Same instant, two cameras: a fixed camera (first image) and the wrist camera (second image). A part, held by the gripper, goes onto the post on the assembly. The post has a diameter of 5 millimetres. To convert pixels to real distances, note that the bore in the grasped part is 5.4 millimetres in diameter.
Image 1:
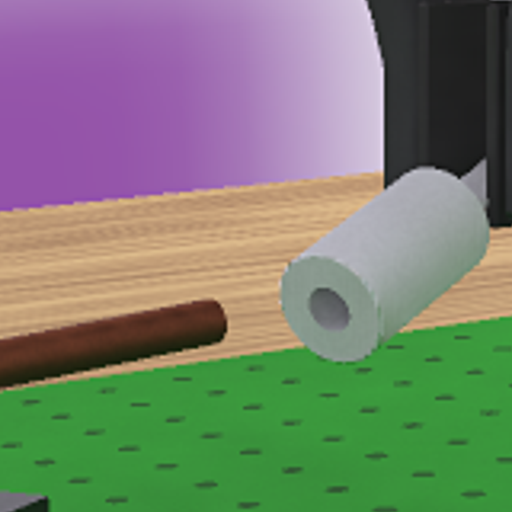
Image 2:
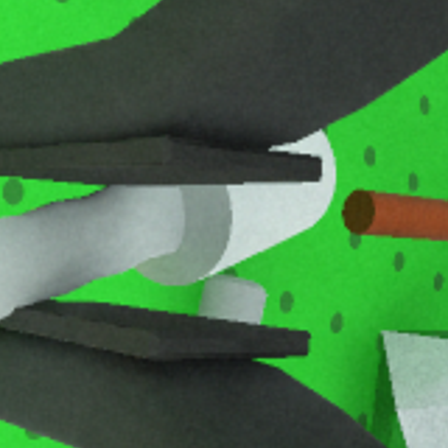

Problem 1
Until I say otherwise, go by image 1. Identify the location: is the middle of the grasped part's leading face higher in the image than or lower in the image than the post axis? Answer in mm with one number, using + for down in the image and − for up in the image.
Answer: 1.3
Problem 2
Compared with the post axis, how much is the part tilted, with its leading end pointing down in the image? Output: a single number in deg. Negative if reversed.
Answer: 18
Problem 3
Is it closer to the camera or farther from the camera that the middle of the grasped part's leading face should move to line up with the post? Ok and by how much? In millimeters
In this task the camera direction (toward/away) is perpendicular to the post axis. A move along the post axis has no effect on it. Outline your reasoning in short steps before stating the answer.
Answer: Image 1: leading end at [329, 309], post at [212, 321]
Image 2: leading end at [280, 170], post at [358, 211]
Let g be the gap along the axis, d the offset away from image 1's camera, and s the offset downward in image 1
s ≈ 1.3 mm
In image 1 it looks 12.9 mm out along the axis: 0.8 g - 0.6 d = 12.9
In image 2 it looks -3.5 mm across the axis (down is positive): 0.99 d - 0.17 s = -3.5
Solving: g = 13.6 mm, d = -3.3 mm
Answer: 3.3 mm farther
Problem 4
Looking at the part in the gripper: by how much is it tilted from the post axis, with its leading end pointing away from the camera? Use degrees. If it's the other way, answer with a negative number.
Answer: -10
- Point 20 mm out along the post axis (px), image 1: [350, 293]
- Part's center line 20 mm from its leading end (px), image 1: [422, 235]
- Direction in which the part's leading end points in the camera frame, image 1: [-0.57, 0.47, -0.68]
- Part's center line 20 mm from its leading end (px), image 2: [188, 203]
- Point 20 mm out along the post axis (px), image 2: [242, 200]
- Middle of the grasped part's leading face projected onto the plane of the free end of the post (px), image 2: [356, 179]
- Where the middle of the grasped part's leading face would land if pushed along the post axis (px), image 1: [233, 329]
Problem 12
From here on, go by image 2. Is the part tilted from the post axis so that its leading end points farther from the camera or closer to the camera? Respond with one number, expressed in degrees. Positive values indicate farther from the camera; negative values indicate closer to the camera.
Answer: 17
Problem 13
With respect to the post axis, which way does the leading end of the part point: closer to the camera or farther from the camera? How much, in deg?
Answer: 17° farther
